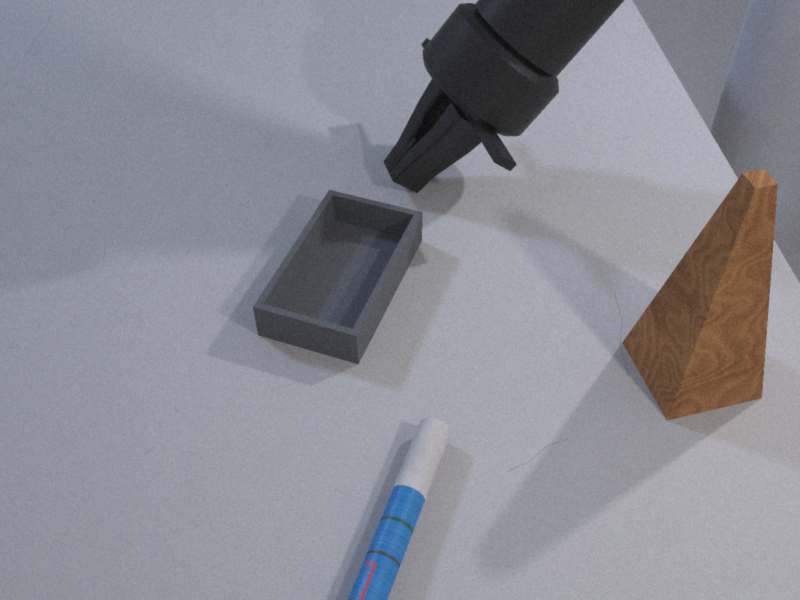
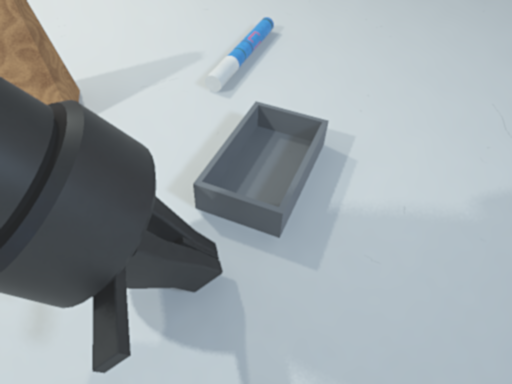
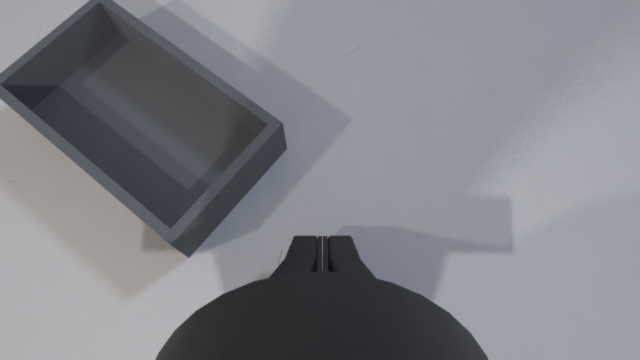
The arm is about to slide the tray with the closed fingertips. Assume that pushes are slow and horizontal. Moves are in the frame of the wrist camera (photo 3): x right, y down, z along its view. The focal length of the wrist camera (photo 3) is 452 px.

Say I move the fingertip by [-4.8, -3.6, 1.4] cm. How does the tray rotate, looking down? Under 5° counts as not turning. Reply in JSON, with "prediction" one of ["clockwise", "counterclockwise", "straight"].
{"prediction": "straight"}
